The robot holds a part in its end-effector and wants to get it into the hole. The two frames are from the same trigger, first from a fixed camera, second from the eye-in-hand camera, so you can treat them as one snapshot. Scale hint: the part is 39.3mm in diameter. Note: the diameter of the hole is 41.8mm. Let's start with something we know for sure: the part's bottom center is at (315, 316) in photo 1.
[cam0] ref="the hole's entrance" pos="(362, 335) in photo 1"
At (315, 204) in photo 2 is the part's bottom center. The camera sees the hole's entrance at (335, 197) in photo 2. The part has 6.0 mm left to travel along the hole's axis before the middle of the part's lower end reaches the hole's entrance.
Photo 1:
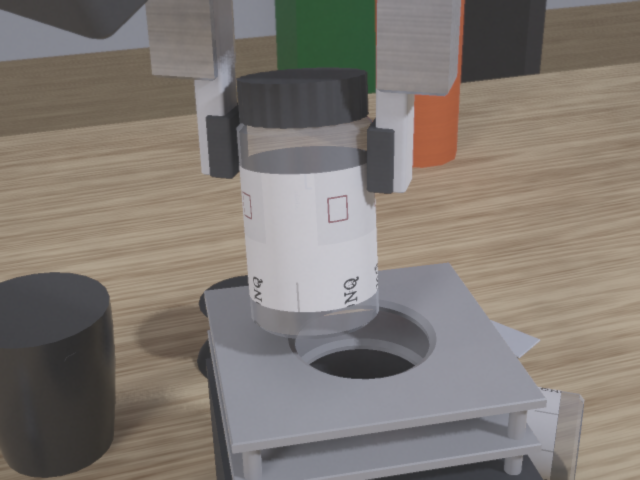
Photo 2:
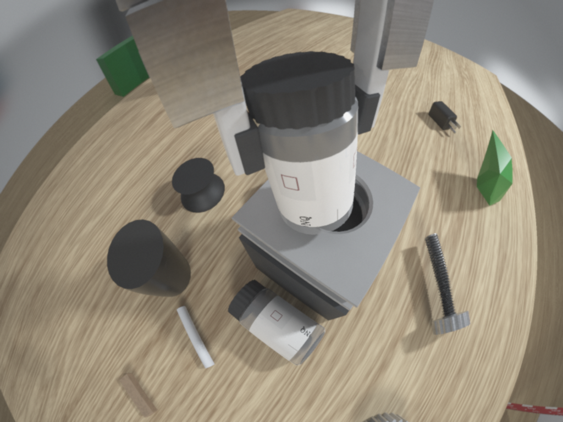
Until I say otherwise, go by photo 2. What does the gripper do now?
Tilt the part's rear end 9° to the right and 4° toward the viewer, pivoting on its bottom. Shift the part 9.8 mm to the right and 10.6 mm away from the viewer. Then guide it straight in.
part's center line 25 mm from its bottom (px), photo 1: (311, 238)
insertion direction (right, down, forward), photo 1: [0.02, 0.89, 0.45]
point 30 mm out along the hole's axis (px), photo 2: (343, 163)
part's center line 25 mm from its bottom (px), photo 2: (311, 171)
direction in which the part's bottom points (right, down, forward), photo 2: [0.19, 0.57, 0.80]
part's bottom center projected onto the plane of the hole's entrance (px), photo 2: (315, 209)
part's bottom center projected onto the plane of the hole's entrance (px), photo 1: (315, 332)
